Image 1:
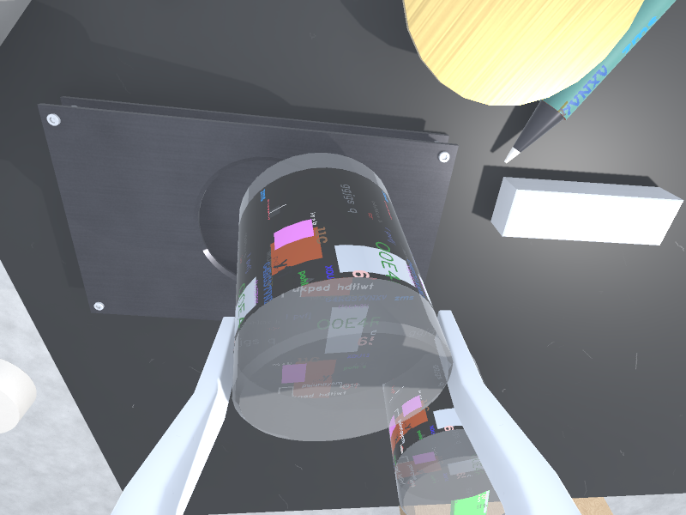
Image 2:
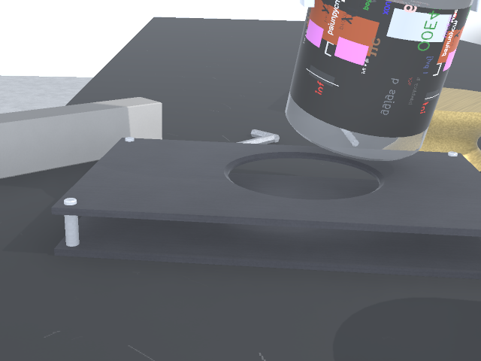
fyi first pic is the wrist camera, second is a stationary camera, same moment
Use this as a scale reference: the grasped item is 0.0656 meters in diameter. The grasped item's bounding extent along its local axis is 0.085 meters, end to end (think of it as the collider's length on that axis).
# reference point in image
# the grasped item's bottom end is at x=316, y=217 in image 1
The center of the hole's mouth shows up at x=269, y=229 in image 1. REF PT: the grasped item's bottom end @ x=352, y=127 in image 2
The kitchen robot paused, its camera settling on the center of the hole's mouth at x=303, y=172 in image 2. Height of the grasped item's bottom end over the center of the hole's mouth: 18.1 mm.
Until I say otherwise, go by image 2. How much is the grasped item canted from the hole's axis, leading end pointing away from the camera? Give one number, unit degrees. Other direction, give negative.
12
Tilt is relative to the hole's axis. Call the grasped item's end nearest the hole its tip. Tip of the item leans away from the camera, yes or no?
Yes
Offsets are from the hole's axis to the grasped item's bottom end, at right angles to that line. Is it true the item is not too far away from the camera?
No
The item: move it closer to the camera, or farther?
Closer
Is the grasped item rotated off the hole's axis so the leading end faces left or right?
Left
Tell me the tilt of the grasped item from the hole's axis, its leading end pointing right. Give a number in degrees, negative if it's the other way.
-10
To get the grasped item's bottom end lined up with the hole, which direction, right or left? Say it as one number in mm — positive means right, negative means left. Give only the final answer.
-21.0
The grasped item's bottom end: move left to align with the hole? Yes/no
Yes
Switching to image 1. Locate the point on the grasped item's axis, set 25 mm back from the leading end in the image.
x=322, y=256
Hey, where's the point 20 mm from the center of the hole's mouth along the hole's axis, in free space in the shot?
x=263, y=249
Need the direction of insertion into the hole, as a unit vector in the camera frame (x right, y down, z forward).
[-0.03, -0.51, 0.86]
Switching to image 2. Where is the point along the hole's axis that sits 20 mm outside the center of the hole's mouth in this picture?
x=306, y=130
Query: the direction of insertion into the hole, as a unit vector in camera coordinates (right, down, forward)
[-0.03, 0.95, 0.31]
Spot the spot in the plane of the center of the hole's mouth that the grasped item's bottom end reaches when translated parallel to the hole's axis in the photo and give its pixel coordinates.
x=349, y=164
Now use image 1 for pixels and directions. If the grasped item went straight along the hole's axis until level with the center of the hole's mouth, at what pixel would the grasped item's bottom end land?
x=317, y=200
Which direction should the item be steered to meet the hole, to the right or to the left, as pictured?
It should be steered to the left.
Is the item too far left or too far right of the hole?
right
